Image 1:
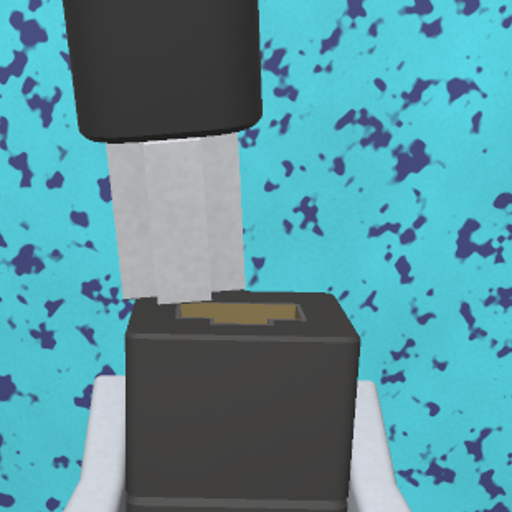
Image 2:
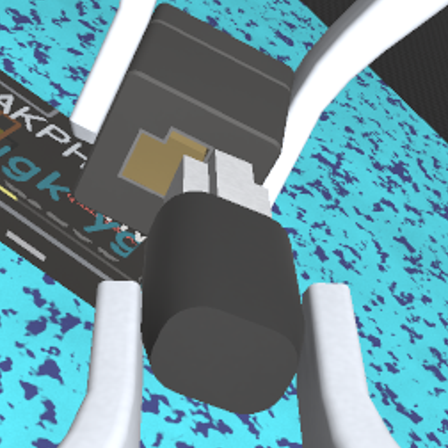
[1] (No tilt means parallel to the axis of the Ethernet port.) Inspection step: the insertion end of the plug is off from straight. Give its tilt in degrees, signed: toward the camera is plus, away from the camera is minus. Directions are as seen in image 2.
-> -8°

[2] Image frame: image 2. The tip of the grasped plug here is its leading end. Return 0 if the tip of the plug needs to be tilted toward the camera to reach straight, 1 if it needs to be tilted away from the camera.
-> 0

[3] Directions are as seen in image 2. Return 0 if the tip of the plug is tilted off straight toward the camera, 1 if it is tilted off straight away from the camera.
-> 1

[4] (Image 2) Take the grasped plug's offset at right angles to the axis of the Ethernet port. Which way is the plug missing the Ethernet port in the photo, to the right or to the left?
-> It's missing it to the right.

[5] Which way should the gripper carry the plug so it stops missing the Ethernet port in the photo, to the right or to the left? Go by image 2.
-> It should carry it to the left.

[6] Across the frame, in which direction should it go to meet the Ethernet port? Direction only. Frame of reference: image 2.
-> left

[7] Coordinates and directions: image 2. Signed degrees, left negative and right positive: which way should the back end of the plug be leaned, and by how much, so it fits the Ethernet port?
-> -7°

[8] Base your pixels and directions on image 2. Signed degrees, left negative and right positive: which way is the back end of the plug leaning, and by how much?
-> +7°

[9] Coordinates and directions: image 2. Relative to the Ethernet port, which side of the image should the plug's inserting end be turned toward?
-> Right

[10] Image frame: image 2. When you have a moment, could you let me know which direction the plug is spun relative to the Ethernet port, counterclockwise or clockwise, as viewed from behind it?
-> Counterclockwise
